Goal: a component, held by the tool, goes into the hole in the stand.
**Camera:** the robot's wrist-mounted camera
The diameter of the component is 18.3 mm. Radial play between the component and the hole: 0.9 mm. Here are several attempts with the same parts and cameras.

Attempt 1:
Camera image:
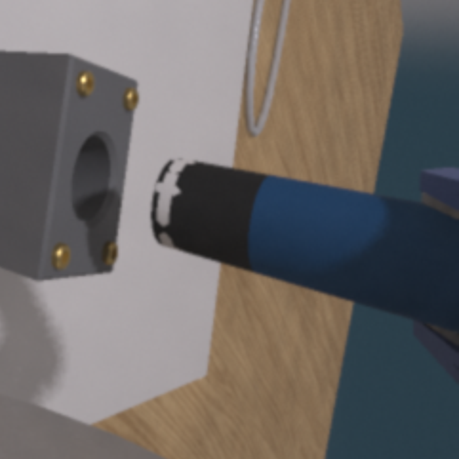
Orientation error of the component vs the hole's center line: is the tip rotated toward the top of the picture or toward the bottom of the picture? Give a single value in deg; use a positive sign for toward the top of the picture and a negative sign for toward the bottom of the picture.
1

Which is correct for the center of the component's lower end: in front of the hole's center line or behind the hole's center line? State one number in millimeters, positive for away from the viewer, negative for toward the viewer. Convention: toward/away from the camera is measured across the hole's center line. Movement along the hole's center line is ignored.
-3.0

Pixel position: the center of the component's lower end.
(168, 201)

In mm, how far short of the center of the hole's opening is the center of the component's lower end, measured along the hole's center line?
17.1 mm

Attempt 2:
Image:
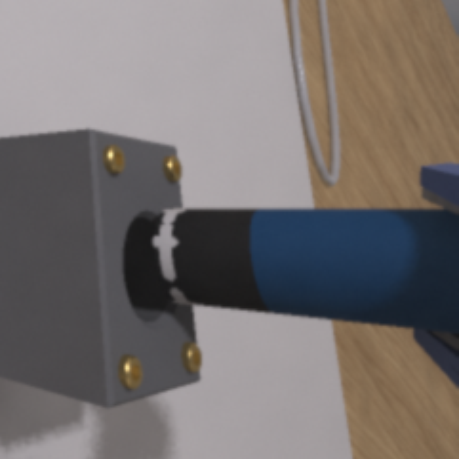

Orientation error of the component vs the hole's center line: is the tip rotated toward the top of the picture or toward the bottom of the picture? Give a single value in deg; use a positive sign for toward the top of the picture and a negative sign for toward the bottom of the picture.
-1

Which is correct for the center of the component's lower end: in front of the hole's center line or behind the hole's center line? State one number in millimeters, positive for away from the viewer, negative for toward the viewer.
5.6

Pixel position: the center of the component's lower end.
(171, 255)

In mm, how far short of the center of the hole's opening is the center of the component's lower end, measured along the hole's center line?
1.2 mm

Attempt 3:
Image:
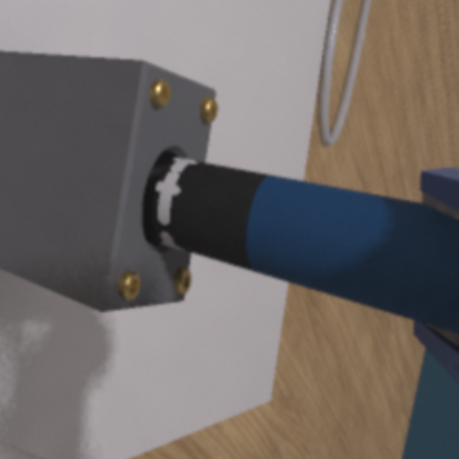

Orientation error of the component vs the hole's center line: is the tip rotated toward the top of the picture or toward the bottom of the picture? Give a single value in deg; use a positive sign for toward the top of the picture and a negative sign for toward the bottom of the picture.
0

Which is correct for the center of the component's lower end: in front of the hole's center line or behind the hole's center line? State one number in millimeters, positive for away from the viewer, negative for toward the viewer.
0.8

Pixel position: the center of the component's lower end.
(171, 200)

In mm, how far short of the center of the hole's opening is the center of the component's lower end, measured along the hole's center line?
0.4 mm

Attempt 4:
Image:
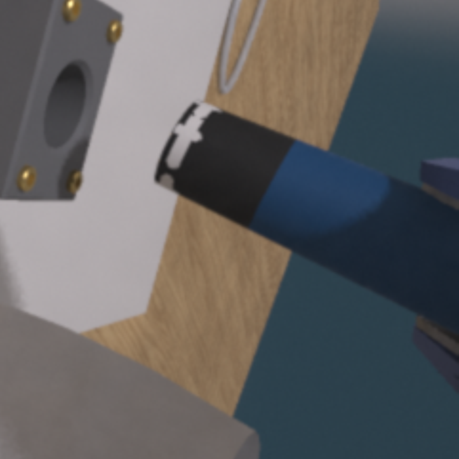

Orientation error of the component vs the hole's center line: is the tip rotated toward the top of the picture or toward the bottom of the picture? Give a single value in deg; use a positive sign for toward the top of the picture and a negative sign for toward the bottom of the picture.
10

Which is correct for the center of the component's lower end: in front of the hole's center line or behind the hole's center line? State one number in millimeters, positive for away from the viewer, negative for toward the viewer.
-3.3

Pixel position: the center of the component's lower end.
(175, 141)

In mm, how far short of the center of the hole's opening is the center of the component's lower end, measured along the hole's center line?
24.1 mm

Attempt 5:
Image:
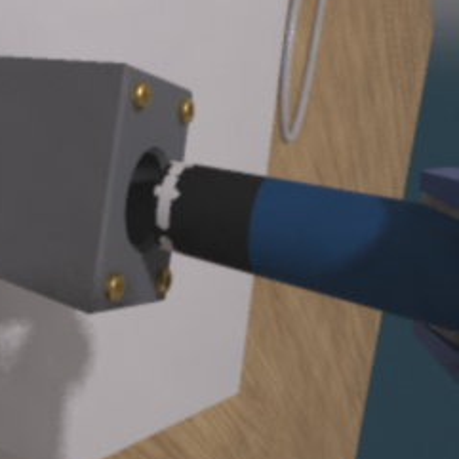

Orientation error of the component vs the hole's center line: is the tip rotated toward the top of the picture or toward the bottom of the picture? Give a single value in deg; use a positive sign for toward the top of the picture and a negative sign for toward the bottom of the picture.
0

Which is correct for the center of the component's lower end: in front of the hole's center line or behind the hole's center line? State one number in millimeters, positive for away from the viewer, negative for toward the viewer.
0.0

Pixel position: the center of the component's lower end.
(168, 204)

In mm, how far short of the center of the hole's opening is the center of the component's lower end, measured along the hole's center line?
3.8 mm
